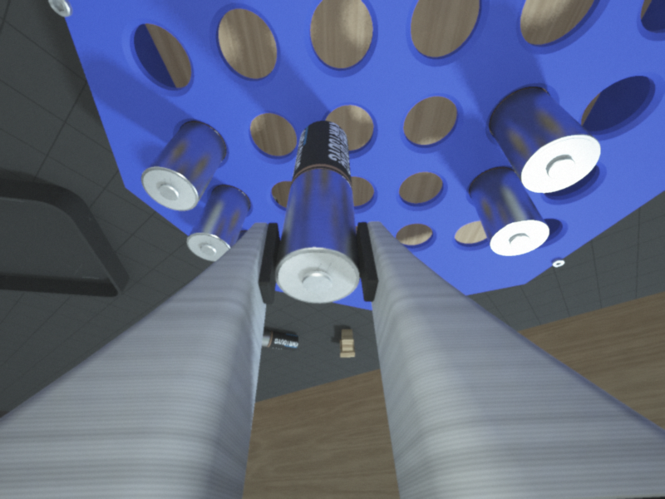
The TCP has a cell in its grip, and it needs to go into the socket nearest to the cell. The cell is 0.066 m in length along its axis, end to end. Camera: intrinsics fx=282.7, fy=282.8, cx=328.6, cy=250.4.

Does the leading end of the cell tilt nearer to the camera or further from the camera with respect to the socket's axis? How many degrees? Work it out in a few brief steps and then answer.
If it were straight, the cell would be seen about 30° from end-on
It's seen about 24° from end-on
Its rear end leans 30 - 24 = 6° nearer to the camera, so its leading end points further from the camera
Answer: 6° further
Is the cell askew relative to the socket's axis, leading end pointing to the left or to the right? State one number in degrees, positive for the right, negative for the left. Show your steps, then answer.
Leading end at (323, 145)
50 mm back along its center line: (319, 233)
If it were straight, that would be at (307, 244)
The difference has a component of 11.4 px to the right
At about 3.91 px/mm, that's 11.4 / 3.91 = 2.9 mm
Its rear end leans asin(2.9 / 50) = 3° that way, so its leading end points to the left
Answer: -3
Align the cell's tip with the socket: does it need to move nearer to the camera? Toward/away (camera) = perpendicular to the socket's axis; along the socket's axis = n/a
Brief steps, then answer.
Leading end at (323, 145), socket at (348, 133)
Gap along the axis ≈ 3.7 mm
Pushed straight in, it lands at (324, 140)
Its miss has a component of 10.1 px further from the camera
Scale that way ≈ 2.52 px/mm
Offset = 10.1 / 2.52 = 4.0 mm
Answer: yes
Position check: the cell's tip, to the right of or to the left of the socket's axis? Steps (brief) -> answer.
Leading end at (323, 145), socket at (348, 133)
Gap along the axis ≈ 3.7 mm
Pushed straight in, it lands at (324, 140)
Its miss has a component of 22.8 px to the left
Scale that way ≈ 2.64 px/mm
Offset = 22.8 / 2.64 = 8.6 mm
Answer: left
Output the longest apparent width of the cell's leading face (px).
49
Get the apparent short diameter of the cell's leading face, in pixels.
47
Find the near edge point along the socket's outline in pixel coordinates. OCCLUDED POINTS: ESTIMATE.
(352, 107)
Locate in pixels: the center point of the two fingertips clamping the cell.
(318, 232)
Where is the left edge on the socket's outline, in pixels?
(323, 129)
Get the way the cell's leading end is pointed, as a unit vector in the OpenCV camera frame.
[0.01, -0.70, 0.71]
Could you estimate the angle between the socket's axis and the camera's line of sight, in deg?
27
